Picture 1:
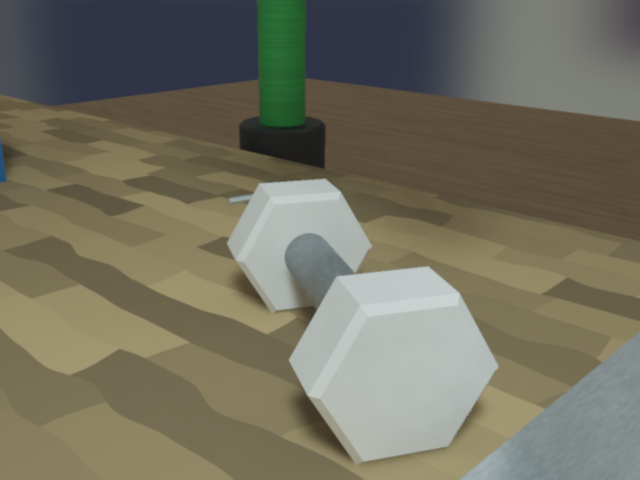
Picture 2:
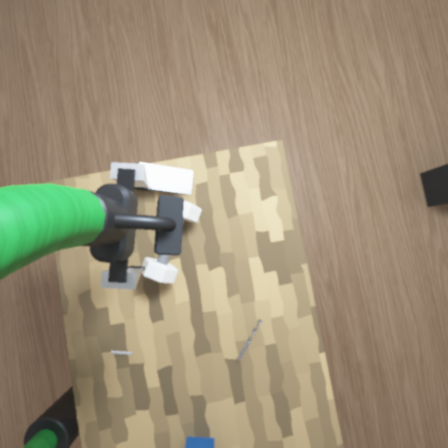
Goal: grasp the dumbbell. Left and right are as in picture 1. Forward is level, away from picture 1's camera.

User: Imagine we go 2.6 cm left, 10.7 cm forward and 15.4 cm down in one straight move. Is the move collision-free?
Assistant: Yes.
